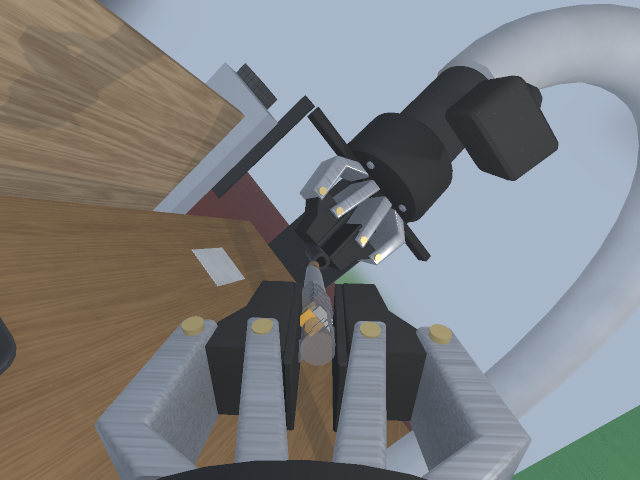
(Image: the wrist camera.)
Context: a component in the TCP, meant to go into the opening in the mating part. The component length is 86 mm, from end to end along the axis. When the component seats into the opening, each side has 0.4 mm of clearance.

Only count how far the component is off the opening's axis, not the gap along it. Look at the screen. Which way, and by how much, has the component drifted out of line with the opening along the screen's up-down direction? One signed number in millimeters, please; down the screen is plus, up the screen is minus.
-1.3 mm
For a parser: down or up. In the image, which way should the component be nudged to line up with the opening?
down
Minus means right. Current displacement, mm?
6.2 mm
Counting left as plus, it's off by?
6.2 mm
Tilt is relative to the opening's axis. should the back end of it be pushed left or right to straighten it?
right
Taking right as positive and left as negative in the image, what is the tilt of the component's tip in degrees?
10.4°
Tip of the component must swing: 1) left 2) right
1
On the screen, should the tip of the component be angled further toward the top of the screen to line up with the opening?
Yes
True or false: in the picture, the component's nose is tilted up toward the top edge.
False
